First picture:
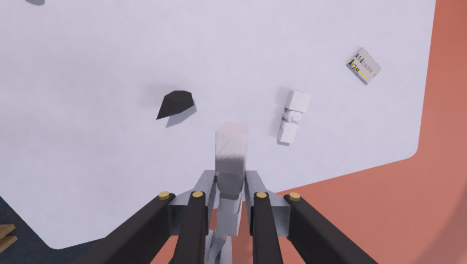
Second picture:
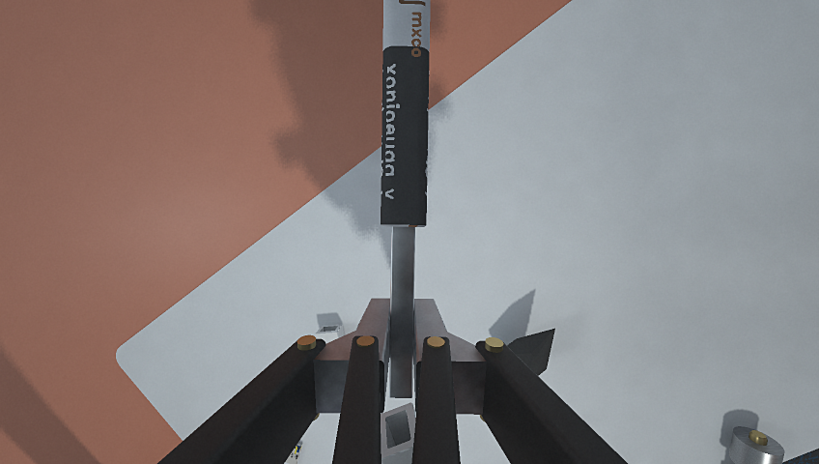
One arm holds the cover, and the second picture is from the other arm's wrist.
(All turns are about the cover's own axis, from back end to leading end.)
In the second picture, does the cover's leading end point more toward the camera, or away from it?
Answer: toward

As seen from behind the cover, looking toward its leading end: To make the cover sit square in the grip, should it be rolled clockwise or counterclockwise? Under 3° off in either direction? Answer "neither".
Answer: counterclockwise

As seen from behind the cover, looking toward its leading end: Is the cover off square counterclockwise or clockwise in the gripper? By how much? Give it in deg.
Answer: clockwise, 10°

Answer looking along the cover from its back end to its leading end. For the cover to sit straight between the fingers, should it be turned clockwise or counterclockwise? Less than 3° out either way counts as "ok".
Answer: counterclockwise

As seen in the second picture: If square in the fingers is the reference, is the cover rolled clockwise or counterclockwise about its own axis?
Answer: counterclockwise
